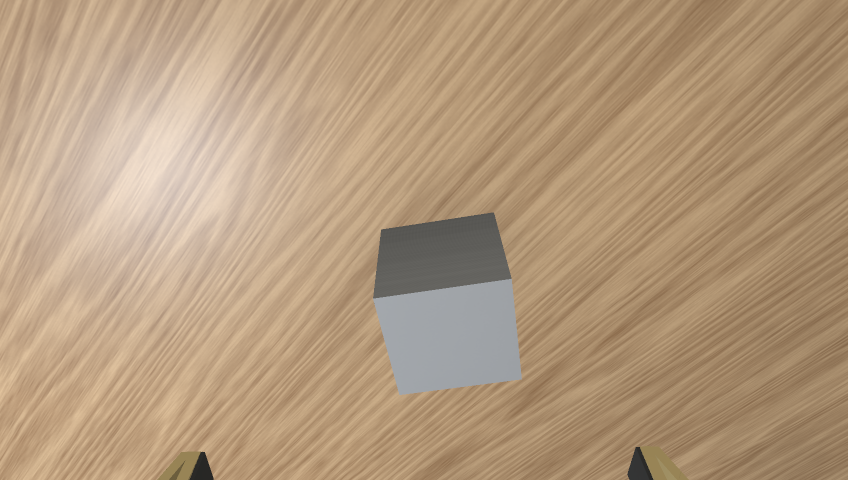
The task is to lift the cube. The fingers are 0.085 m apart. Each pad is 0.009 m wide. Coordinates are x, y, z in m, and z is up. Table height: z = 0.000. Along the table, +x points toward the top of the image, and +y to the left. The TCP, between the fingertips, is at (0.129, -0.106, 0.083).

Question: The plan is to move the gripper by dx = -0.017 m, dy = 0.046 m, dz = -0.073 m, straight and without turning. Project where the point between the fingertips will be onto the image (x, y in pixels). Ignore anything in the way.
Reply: (282, 304)

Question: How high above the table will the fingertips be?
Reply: 0.010 m

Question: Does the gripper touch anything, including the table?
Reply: Yes.
